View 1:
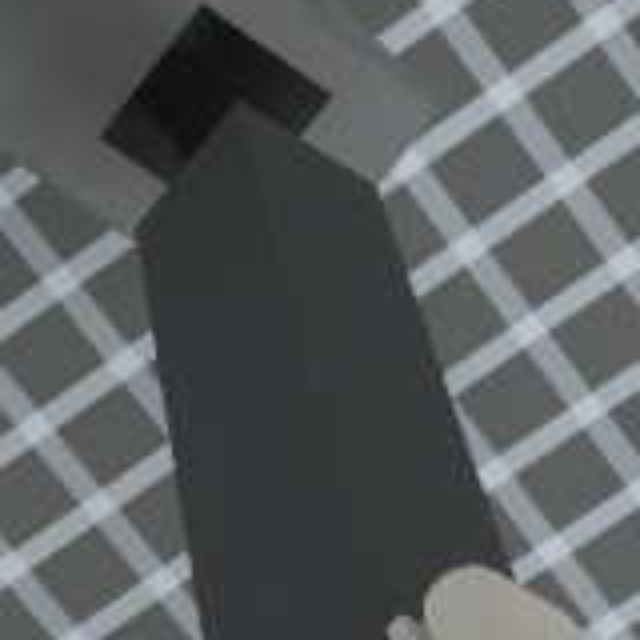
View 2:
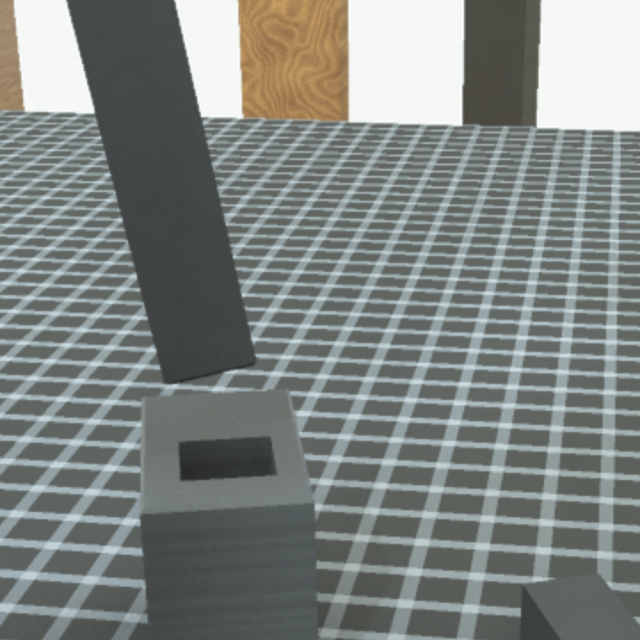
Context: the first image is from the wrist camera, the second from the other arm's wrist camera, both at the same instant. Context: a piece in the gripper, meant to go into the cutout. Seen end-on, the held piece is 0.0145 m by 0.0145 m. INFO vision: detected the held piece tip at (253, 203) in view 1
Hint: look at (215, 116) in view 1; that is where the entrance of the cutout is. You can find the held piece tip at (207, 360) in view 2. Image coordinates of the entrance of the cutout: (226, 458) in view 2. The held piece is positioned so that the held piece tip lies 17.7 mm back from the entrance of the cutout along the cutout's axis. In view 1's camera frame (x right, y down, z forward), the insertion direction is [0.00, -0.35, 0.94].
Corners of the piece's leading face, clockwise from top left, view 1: (238, 107), (363, 184), (268, 296), (146, 222)
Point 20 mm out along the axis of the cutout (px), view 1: (265, 183)
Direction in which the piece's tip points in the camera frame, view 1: [0.09, -0.48, 0.87]
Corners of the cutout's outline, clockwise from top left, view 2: (178, 441), (270, 436), (277, 475), (180, 481)
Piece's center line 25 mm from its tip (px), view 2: (171, 209)
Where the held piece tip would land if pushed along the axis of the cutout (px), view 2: (213, 462)
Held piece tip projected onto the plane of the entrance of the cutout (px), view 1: (211, 143)
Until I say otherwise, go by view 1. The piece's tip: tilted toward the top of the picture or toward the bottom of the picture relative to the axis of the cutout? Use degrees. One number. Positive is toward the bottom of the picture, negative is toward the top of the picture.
-8
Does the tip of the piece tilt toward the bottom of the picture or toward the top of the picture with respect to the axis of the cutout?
Up
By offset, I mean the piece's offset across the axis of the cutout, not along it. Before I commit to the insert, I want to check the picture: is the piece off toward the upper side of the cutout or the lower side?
It's off toward the lower side in the picture.
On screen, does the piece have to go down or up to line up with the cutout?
Up
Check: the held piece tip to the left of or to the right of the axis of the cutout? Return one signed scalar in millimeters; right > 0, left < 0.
-0.2
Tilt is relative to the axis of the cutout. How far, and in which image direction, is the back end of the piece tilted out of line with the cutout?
6° to the left
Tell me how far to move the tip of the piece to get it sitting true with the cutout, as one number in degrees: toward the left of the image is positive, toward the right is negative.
6°
